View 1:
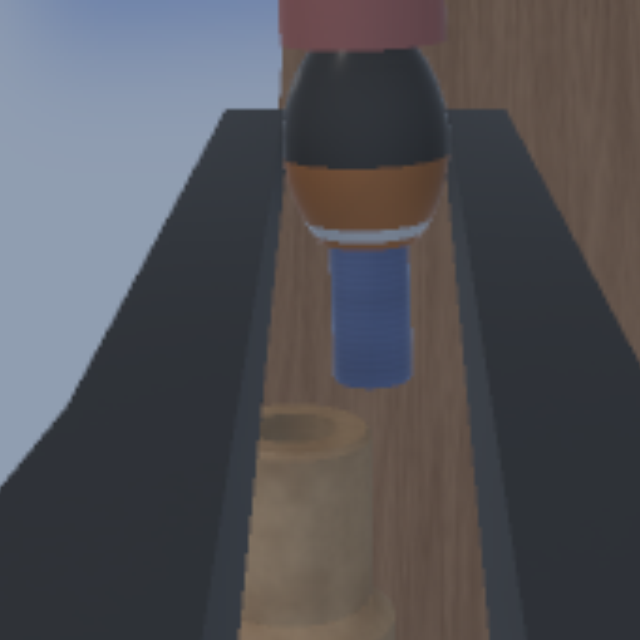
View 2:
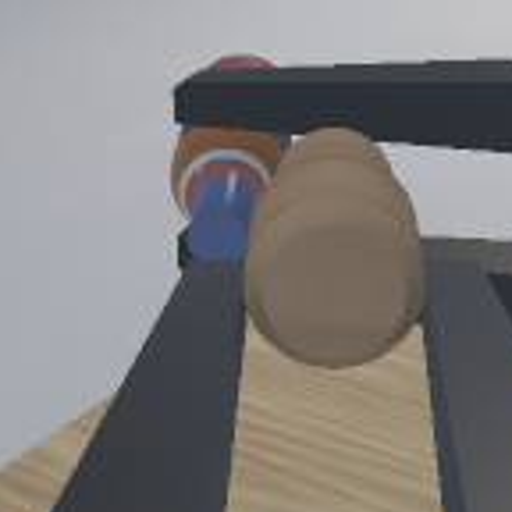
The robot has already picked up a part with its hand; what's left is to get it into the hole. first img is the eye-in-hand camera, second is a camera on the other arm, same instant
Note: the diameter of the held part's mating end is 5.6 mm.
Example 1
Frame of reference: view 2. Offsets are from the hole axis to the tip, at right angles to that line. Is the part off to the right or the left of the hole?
It's off to the left.
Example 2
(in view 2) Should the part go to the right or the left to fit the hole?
It should go to the right.
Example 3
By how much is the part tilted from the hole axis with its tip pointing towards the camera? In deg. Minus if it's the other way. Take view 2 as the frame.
-2
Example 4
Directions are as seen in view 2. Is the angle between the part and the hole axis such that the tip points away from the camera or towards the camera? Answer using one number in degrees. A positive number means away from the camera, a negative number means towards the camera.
2
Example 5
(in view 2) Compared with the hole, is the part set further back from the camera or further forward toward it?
Further back
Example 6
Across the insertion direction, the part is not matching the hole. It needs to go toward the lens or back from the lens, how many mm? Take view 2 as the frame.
Toward the lens, 6.4 mm.
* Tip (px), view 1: (373, 377)
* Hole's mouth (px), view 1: (292, 427)
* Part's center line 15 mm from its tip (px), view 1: (366, 168)
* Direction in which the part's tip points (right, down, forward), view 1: [0.03, 1.00, 0.06]
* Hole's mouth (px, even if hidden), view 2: (334, 183)
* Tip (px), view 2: (218, 239)
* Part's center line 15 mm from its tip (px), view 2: (229, 181)
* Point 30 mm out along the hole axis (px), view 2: (334, 94)
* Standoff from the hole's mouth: 0.2 mm
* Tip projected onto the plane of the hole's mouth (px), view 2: (218, 240)
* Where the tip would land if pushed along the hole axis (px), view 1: (373, 380)
